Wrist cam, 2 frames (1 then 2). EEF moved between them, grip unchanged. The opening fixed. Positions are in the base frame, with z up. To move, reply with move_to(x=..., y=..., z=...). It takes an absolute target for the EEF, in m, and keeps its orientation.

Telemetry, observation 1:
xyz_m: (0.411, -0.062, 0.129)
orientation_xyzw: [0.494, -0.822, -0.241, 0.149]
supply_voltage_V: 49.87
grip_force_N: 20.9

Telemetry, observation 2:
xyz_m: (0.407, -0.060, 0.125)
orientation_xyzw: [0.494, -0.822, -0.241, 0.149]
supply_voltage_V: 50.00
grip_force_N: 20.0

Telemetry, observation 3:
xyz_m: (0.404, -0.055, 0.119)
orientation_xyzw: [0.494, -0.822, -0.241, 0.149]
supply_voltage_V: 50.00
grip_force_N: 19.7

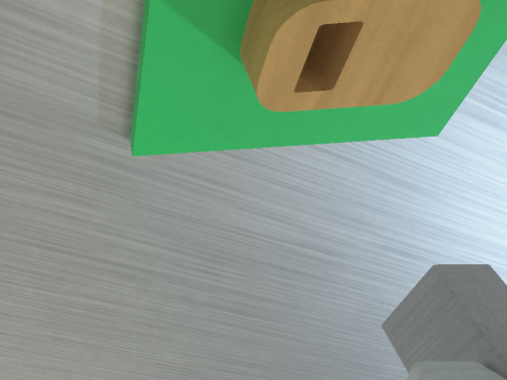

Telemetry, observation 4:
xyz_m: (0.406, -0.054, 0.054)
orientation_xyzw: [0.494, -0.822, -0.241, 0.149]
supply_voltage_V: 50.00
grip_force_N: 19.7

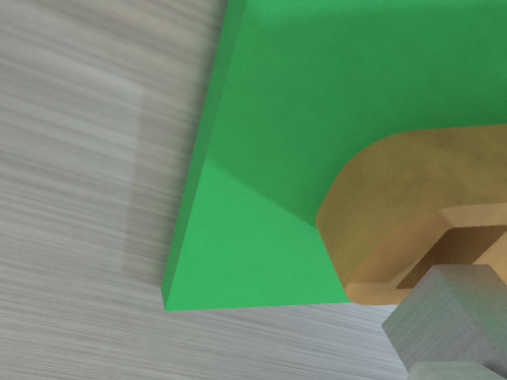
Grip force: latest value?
19.7 N
